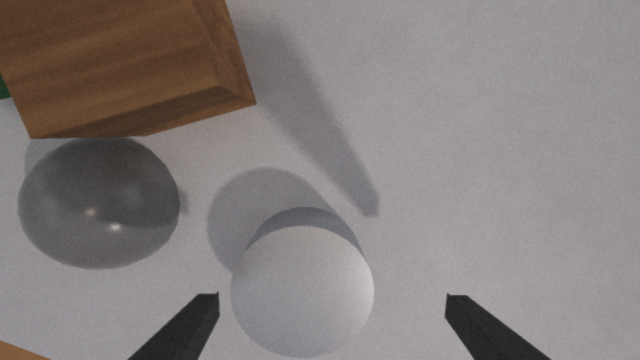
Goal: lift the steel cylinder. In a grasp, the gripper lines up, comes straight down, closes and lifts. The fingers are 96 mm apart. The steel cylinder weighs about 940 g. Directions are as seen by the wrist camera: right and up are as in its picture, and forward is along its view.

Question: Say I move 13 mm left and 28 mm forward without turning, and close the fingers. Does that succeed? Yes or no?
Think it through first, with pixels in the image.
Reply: Open fingertips: [213, 280] and [397, 282]
Their height above the table: 19 mm
Way in: clear.
The fingers overlap it by 14 mm from their tips.
Width at the pads: 67 mm
Once gripped, the pads press on it head-on.
Weight: about 940 g
Center of mass: [303, 277], 1 mm horizontally from the middle of where it's gripped
The pads can hold that.
Answer: Yes
